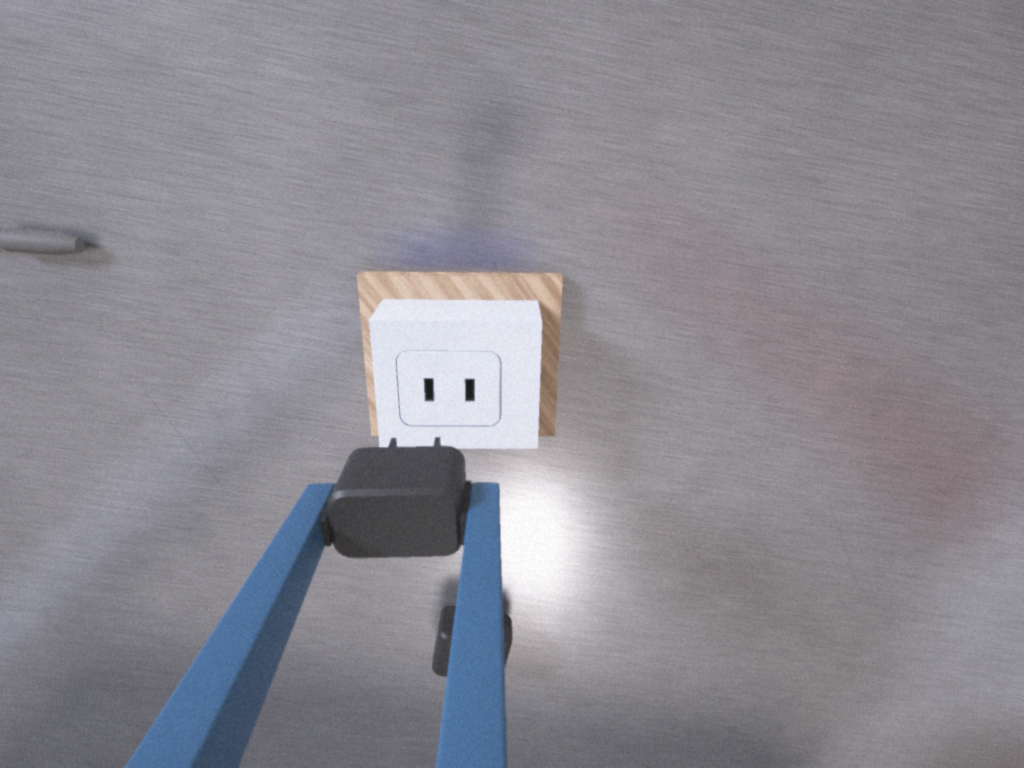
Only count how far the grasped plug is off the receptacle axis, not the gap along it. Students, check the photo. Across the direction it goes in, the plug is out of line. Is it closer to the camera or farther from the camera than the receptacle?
Farther

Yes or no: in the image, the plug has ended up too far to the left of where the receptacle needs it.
Yes
